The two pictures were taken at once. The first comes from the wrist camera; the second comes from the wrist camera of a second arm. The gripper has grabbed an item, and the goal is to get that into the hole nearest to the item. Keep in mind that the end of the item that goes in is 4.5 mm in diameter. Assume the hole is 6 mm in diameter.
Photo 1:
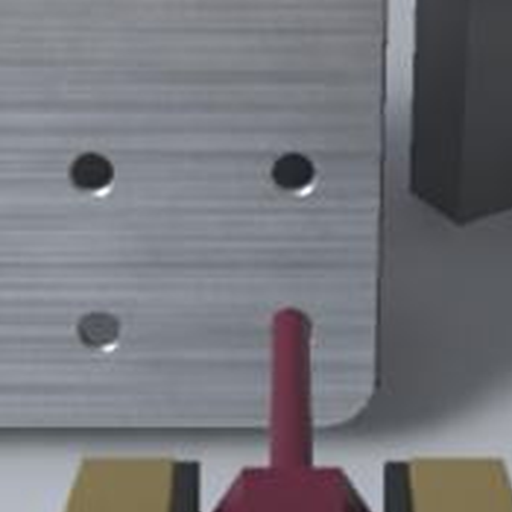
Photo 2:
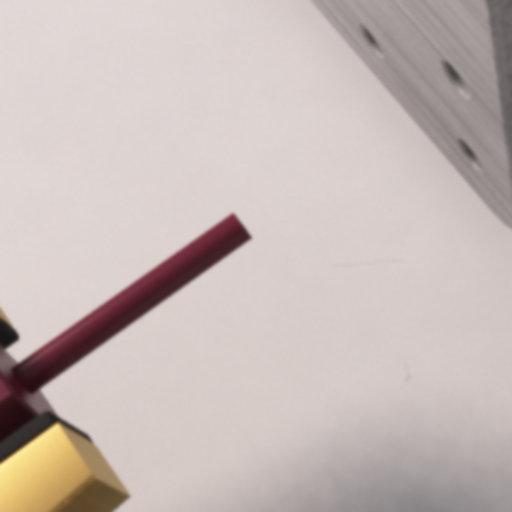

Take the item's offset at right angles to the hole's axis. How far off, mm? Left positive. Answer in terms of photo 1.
1 mm
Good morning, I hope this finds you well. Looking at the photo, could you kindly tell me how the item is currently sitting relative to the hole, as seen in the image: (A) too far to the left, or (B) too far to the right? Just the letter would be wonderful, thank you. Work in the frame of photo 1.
A
